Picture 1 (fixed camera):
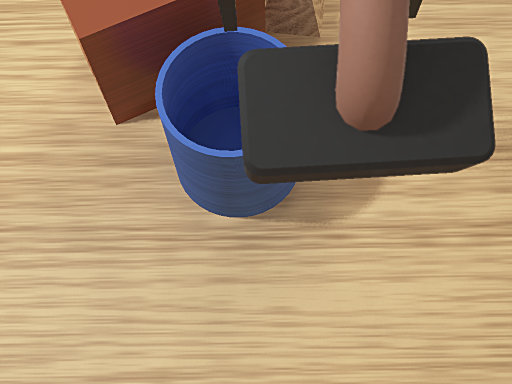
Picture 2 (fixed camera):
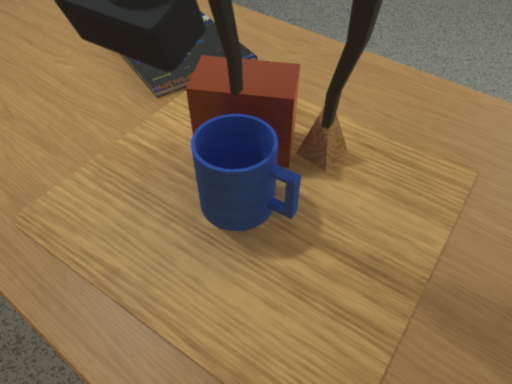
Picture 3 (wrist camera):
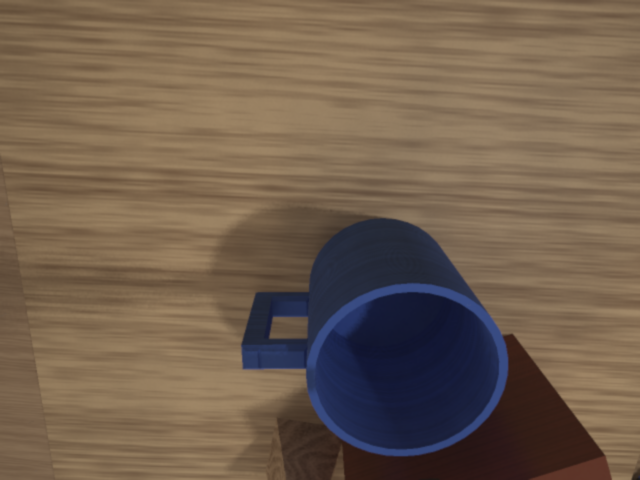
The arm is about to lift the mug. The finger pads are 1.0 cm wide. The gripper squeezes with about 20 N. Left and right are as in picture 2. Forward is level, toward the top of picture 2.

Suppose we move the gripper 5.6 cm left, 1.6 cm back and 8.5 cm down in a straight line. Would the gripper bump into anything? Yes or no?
Yes
